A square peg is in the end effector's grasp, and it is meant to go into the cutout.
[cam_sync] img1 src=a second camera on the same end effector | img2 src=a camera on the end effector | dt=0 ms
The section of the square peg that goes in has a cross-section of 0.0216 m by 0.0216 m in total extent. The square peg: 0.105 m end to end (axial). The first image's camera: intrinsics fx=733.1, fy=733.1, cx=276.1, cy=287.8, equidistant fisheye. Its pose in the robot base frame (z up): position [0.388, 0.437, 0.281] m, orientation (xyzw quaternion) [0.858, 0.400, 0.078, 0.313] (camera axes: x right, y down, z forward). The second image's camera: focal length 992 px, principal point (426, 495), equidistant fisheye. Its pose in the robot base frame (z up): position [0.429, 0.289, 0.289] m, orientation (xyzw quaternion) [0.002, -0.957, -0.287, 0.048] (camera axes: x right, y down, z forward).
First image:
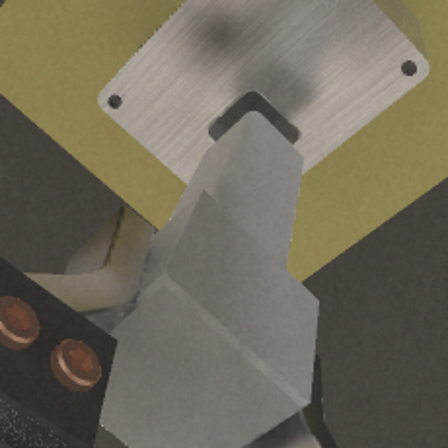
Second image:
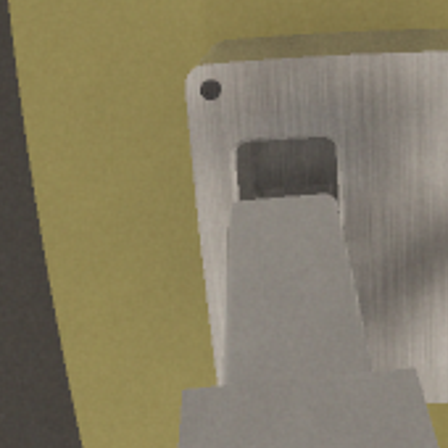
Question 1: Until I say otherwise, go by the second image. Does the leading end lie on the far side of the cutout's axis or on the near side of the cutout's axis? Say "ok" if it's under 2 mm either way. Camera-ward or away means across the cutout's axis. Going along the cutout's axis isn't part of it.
far side
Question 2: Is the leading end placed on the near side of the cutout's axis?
no
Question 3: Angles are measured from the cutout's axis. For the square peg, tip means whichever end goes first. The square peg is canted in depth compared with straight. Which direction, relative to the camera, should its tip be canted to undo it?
Away from the camera
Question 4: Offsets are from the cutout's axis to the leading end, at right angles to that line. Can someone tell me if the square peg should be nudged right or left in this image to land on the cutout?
It should be nudged left.
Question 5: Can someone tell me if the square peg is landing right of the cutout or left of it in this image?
It's landing right of it.
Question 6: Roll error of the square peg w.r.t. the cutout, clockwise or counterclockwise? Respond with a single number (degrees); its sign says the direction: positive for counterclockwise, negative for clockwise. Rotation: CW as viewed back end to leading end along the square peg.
0
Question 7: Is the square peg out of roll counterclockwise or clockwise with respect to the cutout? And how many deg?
0°
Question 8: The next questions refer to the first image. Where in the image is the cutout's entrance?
(252, 134)
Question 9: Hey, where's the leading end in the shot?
(253, 159)
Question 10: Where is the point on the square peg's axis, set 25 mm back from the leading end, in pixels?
(241, 193)
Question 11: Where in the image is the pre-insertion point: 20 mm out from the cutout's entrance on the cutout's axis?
(242, 164)
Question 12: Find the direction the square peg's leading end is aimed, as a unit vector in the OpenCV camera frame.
[0.09, -0.50, 0.86]
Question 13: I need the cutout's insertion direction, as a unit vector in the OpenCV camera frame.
[0.12, -0.60, 0.79]
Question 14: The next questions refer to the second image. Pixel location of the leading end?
(285, 247)
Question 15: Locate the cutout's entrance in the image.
(287, 188)
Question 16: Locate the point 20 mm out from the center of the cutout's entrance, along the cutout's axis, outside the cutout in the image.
(283, 215)
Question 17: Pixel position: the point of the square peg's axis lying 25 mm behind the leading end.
(290, 305)
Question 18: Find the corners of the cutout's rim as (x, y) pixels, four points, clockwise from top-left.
(233, 143), (335, 137), (340, 232), (242, 238)
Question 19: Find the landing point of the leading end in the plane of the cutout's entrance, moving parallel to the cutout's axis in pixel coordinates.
(289, 212)
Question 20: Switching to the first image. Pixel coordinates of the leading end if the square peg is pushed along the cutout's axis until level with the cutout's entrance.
(265, 124)
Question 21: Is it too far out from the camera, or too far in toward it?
Too far in toward the camera, 4.9 mm.
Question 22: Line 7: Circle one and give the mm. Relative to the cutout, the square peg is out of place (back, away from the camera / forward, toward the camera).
Forward, toward the camera, 4.9 mm
